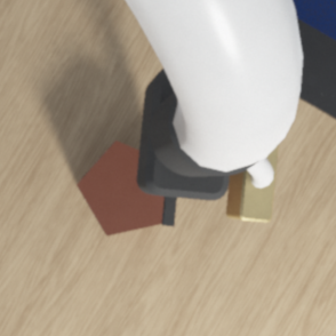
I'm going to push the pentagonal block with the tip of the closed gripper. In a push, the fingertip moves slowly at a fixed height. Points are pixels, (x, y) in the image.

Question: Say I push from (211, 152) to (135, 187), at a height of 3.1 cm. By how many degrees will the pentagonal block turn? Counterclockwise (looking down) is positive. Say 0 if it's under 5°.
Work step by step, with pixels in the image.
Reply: In the image, it goes mostly left.
The center of mass is at (124, 189).
The push's line passes through the center of mass.
Pushing left, through the center of mass, slides it with almost no turn.
Answer: 0
